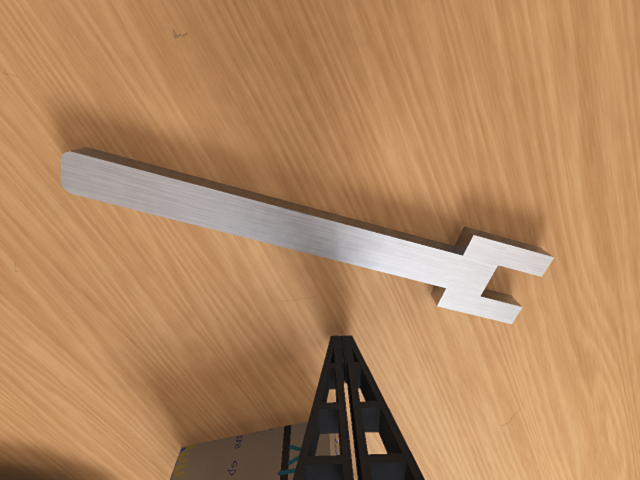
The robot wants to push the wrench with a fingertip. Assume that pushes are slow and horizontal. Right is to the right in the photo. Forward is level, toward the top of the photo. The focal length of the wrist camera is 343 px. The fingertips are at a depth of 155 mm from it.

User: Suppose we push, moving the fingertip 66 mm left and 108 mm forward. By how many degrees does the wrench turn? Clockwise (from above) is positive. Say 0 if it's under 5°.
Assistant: 22

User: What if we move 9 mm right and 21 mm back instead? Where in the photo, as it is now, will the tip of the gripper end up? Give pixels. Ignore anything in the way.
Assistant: (360, 379)

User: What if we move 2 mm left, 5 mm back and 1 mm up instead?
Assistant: (335, 355)
